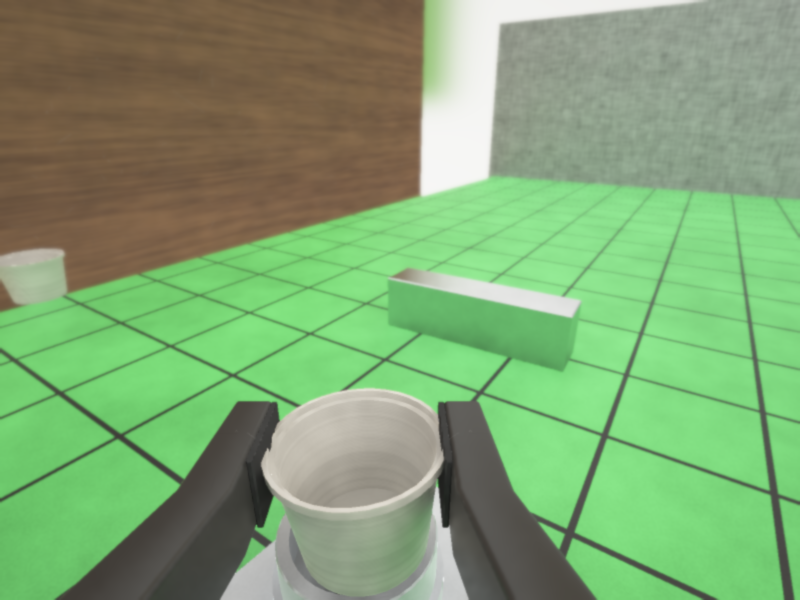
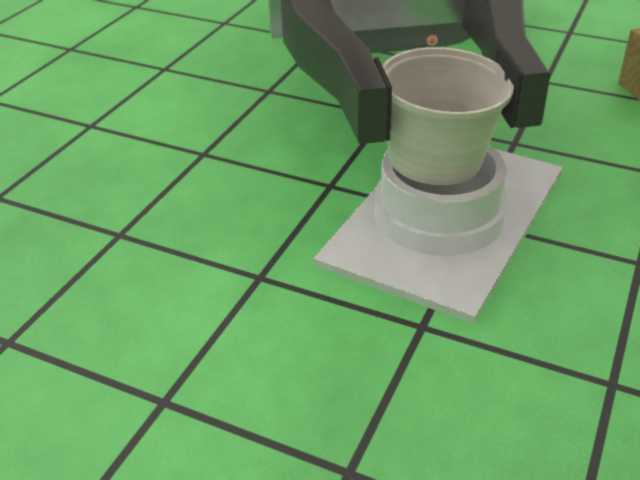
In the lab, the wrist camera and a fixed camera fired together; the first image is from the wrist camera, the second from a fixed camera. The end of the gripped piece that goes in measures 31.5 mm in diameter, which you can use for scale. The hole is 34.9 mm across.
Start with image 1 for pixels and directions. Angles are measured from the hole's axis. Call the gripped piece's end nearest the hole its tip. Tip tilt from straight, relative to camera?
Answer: 2° toward the camera.
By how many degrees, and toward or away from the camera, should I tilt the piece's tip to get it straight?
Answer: 2 degrees, away from the camera.
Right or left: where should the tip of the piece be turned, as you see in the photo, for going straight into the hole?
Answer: left
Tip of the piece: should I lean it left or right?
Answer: Left.
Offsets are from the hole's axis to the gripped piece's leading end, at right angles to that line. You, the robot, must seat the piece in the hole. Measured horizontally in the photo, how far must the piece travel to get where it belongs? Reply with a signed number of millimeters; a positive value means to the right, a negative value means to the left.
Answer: -2.0 mm
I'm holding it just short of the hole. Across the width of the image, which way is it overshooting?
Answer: To the right.
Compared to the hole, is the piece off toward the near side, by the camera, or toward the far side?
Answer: Toward the near side, 3.3 mm.
